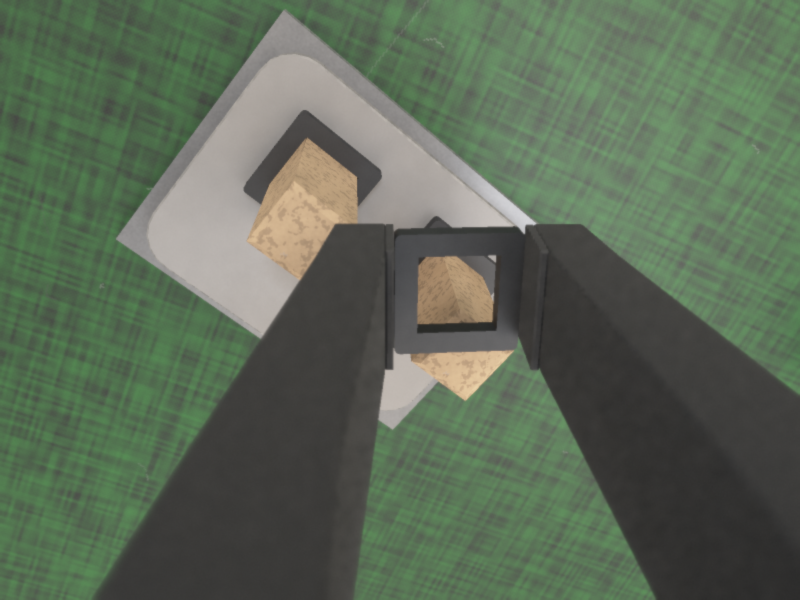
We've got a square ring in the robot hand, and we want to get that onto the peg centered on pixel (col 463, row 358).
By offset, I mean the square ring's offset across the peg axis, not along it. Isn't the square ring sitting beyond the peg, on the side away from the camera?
No
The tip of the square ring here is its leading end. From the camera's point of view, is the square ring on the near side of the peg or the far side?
The near side.
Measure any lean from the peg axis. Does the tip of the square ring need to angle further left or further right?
Further right
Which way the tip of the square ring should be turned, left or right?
It should be turned to the right.
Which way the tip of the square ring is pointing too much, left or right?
It points too much to the left.
